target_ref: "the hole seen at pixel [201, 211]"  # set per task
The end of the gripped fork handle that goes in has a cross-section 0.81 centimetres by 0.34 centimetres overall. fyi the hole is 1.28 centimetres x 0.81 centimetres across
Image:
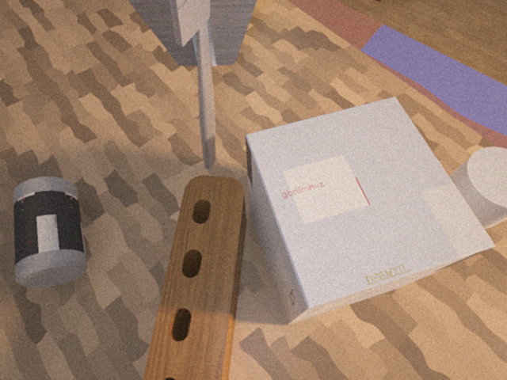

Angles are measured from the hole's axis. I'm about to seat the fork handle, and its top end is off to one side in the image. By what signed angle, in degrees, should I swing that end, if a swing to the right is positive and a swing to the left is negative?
-3.9°

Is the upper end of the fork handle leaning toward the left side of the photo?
No

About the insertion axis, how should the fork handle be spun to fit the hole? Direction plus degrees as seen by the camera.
CCW 25.0°

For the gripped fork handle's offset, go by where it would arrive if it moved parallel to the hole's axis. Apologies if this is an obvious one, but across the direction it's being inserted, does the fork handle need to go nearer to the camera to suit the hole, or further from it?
nearer

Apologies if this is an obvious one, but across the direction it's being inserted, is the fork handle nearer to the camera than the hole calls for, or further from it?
further

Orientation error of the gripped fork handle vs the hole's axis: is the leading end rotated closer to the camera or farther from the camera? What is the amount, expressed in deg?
farther, 9.9°

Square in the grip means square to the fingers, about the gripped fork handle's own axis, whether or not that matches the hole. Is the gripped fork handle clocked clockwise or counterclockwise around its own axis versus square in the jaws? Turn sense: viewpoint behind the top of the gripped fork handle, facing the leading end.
clockwise

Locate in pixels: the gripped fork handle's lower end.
(210, 165)

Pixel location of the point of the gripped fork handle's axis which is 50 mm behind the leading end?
(206, 111)

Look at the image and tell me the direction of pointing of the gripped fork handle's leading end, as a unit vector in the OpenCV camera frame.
[-0.11, 0.31, 0.94]

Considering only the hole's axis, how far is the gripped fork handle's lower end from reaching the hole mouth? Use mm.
0.4 mm

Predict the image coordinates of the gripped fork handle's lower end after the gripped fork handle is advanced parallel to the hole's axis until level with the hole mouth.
(210, 166)
